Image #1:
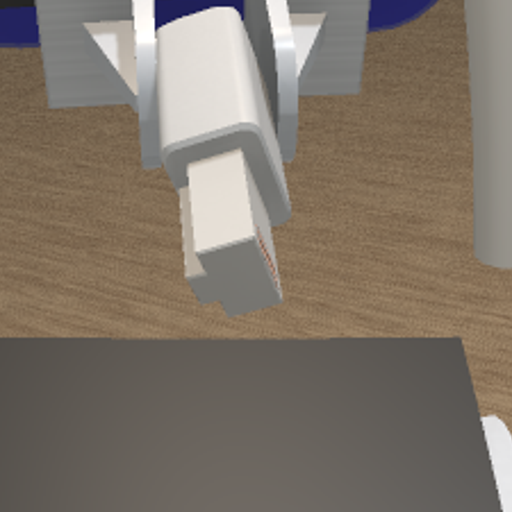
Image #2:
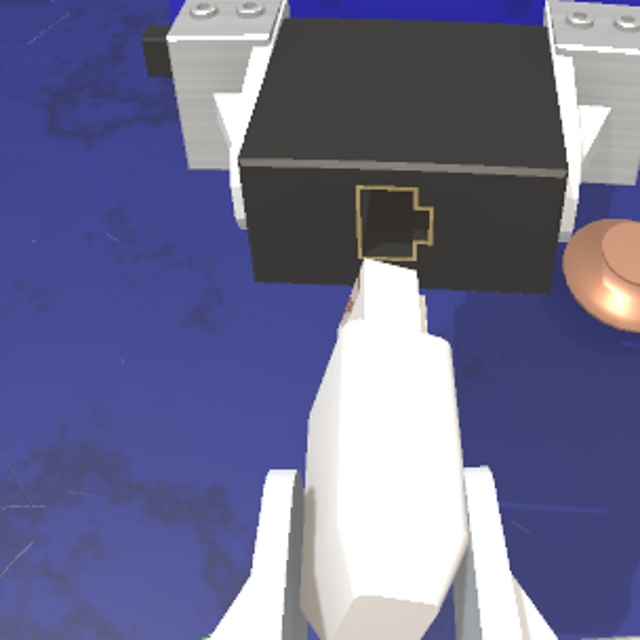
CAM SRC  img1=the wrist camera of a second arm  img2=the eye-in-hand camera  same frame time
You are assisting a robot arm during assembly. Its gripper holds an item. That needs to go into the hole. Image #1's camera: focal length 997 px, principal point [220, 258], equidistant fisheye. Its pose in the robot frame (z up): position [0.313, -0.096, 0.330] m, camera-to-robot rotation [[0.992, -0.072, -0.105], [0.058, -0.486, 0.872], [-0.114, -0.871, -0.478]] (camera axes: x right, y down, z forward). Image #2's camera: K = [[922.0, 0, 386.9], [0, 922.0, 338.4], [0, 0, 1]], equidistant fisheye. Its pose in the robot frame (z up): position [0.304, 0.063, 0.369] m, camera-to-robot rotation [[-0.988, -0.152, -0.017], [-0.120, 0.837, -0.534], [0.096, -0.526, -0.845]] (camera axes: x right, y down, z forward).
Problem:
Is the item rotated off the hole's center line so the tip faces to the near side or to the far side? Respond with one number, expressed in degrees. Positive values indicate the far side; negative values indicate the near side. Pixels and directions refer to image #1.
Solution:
7

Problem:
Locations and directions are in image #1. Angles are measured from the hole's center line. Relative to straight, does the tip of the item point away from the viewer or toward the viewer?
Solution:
away

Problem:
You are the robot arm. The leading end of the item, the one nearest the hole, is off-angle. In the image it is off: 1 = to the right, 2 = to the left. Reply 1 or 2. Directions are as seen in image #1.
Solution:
1

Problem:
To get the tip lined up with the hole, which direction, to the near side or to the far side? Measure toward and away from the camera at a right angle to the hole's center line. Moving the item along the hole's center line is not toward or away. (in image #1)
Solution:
Far side

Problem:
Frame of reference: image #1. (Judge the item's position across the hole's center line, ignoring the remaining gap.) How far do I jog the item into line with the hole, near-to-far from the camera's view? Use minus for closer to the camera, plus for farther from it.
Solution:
+2 mm

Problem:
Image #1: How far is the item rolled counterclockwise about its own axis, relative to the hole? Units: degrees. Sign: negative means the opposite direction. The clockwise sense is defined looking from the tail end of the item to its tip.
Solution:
-18

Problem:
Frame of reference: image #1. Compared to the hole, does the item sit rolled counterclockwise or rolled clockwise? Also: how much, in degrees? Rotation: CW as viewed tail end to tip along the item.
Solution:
Clockwise, 18°

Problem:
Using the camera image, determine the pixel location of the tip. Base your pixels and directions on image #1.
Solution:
[240, 280]

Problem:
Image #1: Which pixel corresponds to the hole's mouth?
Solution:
[241, 407]

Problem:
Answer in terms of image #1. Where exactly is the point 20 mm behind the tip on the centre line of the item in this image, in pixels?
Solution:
[225, 162]

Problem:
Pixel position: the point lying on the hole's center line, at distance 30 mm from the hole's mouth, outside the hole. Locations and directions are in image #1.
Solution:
[237, 223]

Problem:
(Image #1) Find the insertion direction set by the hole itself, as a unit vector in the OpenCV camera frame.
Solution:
[0.00, 0.63, -0.77]

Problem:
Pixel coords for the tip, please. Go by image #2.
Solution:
[376, 299]

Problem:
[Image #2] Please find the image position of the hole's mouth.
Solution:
[386, 224]

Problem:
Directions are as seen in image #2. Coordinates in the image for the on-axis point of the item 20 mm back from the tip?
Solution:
[378, 414]

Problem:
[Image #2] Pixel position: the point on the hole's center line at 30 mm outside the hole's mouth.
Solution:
[370, 391]

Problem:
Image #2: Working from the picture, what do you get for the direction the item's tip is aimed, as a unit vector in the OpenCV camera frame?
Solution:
[-0.02, -0.65, 0.76]

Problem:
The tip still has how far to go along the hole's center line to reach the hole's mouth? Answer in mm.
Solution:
17 mm

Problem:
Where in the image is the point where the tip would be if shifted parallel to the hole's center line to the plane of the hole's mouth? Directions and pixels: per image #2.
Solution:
[385, 213]

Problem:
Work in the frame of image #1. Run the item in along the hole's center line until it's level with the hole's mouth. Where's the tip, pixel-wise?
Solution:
[243, 393]

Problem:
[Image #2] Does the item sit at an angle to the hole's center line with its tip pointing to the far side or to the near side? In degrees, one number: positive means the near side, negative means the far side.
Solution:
-7

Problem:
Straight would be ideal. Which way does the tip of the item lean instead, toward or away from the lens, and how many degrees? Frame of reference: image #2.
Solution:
Away from the lens, 7°
